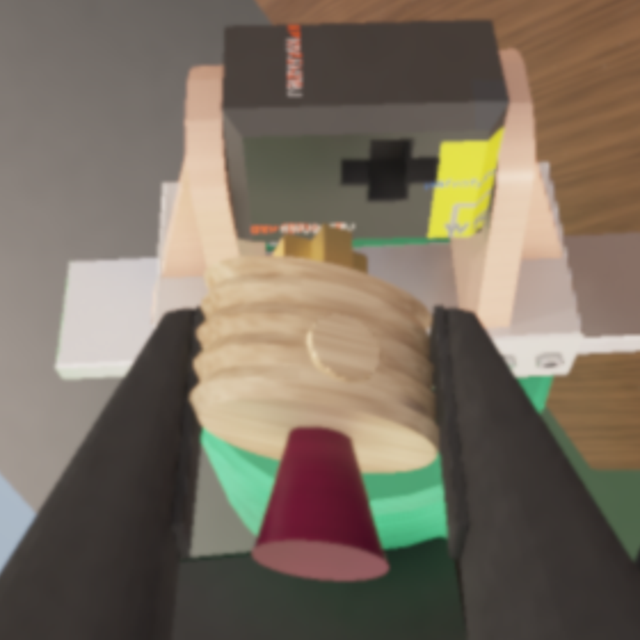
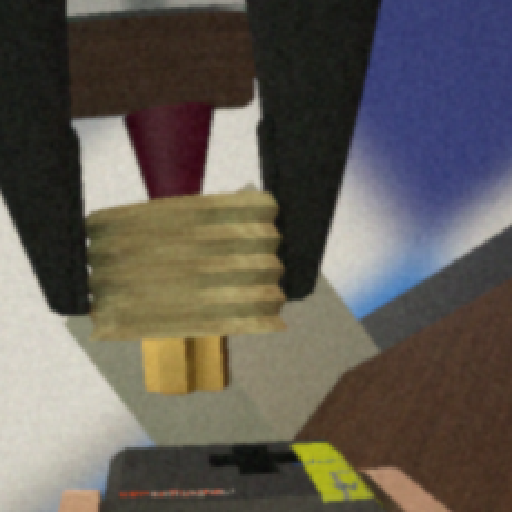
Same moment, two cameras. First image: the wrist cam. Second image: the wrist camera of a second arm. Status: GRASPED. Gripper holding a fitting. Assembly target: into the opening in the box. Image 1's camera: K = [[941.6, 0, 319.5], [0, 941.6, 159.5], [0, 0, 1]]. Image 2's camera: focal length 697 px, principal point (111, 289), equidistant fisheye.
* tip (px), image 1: (320, 252)
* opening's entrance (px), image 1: (389, 171)
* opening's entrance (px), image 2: (254, 458)
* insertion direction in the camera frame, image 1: [-0.03, -0.77, 0.64]
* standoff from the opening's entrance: 11.1 mm
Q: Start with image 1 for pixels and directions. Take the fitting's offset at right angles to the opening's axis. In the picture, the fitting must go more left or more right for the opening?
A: More right
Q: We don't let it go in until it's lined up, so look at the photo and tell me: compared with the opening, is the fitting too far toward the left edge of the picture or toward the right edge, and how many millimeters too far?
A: Toward the left edge, 9.5 mm
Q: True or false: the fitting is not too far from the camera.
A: False
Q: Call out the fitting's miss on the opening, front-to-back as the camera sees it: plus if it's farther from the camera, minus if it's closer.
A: +1.1 mm
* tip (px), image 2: (188, 389)
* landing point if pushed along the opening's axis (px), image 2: (189, 465)
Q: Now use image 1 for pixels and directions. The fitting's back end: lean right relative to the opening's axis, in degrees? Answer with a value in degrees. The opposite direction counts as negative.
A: -1
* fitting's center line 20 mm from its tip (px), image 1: (320, 394)
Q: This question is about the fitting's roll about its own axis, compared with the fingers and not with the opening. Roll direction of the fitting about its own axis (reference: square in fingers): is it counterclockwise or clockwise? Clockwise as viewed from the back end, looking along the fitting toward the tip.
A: clockwise
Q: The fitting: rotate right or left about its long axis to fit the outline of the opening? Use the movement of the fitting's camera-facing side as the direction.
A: left
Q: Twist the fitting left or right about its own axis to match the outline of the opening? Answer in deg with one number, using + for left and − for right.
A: +22
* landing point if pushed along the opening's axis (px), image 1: (317, 182)
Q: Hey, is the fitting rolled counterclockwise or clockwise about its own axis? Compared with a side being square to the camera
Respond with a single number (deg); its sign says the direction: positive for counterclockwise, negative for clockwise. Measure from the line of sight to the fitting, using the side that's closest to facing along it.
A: -22
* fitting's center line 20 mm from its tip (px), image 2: (178, 241)
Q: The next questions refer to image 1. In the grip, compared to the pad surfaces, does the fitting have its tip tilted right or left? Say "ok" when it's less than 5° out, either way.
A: ok
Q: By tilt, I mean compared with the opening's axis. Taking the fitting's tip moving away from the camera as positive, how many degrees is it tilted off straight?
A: 6°
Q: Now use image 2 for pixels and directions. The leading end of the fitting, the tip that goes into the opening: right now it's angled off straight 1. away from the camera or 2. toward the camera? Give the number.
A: 2
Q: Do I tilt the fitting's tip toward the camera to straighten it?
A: No.
